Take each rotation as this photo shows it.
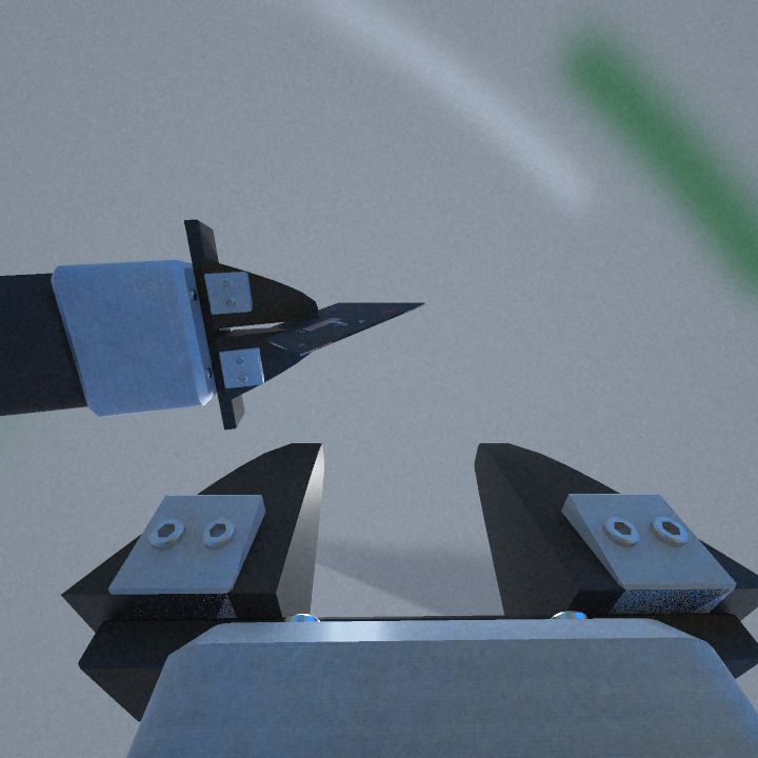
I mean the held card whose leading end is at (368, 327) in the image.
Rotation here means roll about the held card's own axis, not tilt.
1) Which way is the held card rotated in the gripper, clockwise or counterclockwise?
counterclockwise

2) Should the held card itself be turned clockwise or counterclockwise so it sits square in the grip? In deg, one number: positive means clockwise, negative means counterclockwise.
+14
